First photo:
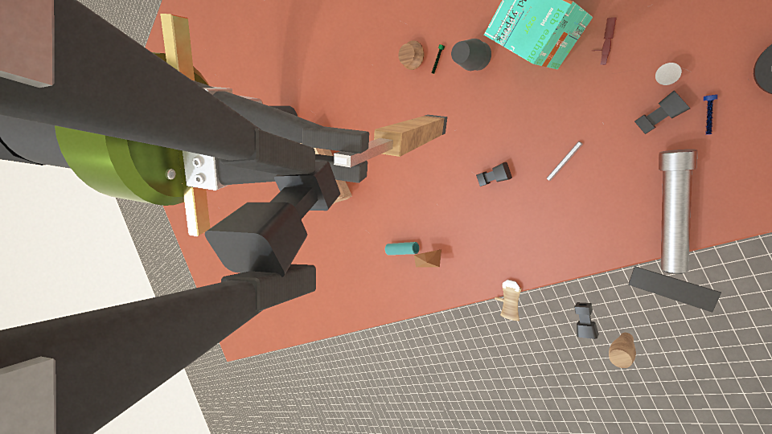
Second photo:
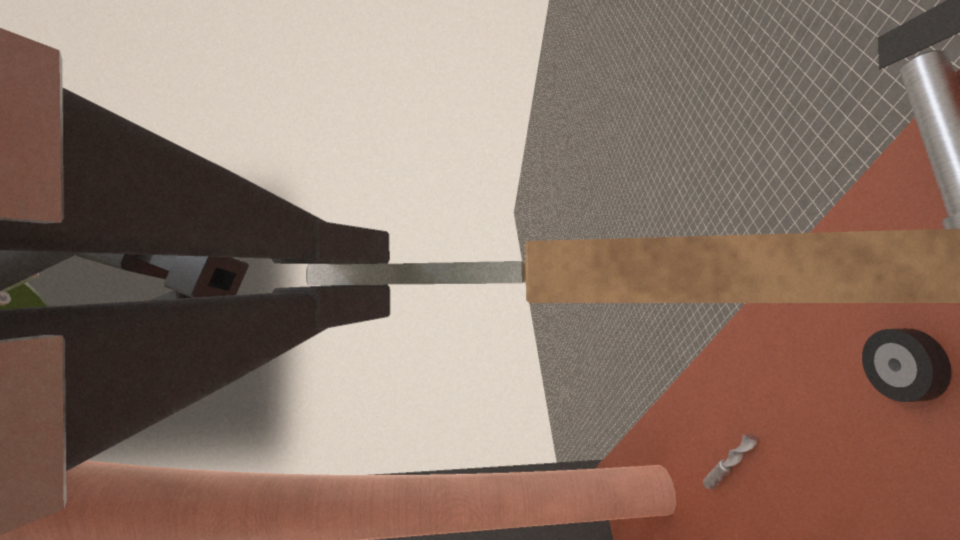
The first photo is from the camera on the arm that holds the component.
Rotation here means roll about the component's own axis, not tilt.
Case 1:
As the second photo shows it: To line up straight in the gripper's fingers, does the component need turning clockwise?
Yes
